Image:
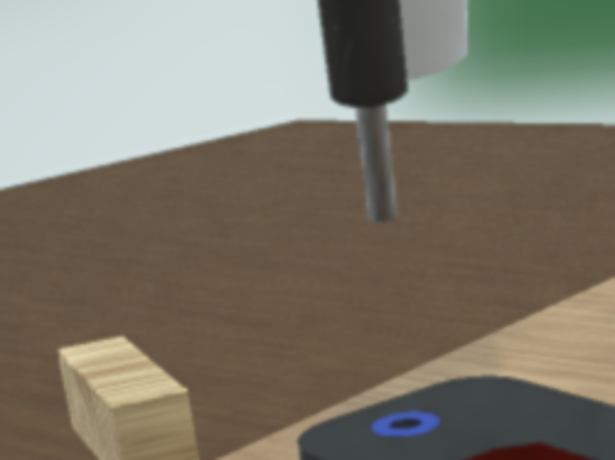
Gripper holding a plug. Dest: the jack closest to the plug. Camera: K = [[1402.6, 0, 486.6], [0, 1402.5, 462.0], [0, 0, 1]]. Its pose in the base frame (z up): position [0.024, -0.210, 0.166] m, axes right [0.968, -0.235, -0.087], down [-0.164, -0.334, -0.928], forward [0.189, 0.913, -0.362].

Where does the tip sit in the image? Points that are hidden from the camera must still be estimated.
[383, 218]
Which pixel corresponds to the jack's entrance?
[405, 424]
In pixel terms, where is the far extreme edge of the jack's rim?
[404, 418]
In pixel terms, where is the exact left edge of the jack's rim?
[389, 426]
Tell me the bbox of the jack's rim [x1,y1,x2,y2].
[389, 418, 422, 430]
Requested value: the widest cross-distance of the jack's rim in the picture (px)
33 px
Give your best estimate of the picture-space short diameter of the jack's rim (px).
11 px
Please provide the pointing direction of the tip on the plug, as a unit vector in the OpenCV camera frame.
[0.05, 0.77, 0.63]
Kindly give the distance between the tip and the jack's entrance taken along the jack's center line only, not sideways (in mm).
28.8 mm
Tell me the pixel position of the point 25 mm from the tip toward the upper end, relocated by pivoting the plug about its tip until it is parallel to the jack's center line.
[361, 23]
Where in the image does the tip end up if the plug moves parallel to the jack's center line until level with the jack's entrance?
[406, 421]
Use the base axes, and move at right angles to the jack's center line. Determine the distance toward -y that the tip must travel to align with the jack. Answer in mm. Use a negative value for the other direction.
1.0
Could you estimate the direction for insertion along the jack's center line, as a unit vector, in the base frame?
[0.00, 0.00, -1.00]
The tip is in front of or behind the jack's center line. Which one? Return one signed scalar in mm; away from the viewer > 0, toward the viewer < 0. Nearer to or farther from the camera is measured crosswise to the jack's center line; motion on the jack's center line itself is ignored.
1.1
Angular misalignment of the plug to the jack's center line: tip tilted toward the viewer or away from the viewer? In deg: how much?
Away, 17.9°
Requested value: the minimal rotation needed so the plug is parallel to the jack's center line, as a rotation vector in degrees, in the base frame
[-18, 3, 0]
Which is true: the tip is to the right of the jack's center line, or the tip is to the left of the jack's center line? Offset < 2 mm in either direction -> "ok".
ok
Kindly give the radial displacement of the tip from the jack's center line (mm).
1.1 mm
